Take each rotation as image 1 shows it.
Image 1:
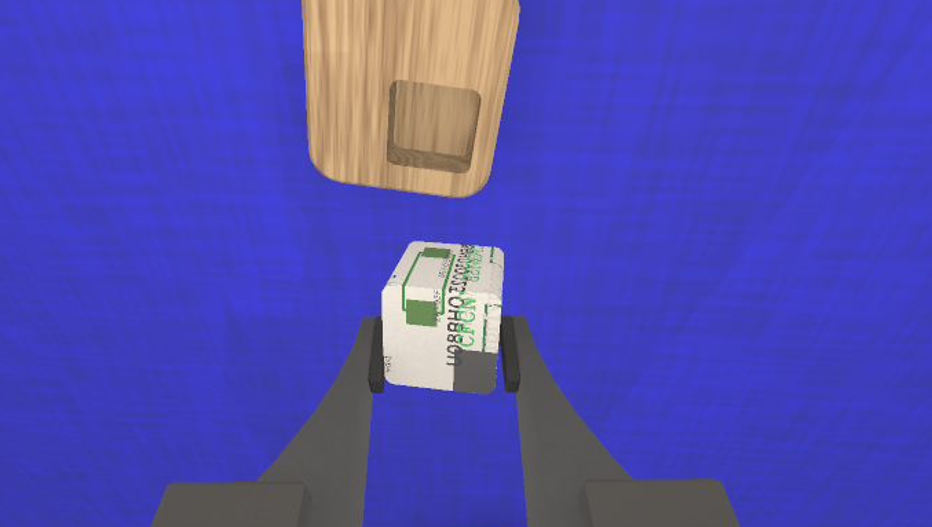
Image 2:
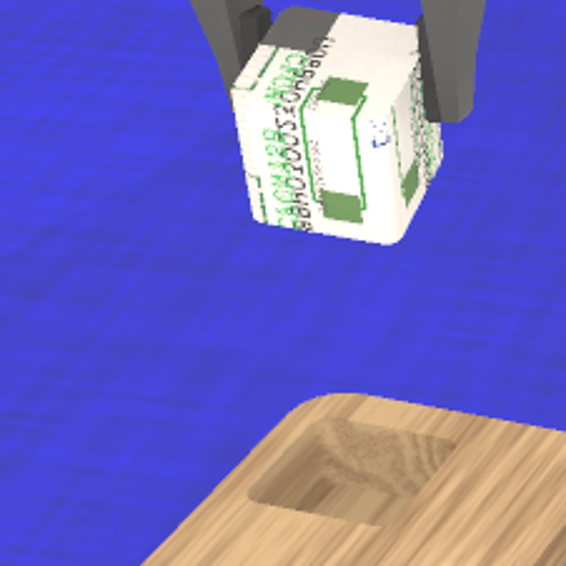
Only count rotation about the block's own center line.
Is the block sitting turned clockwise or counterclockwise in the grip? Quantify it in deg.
Clockwise, 2°
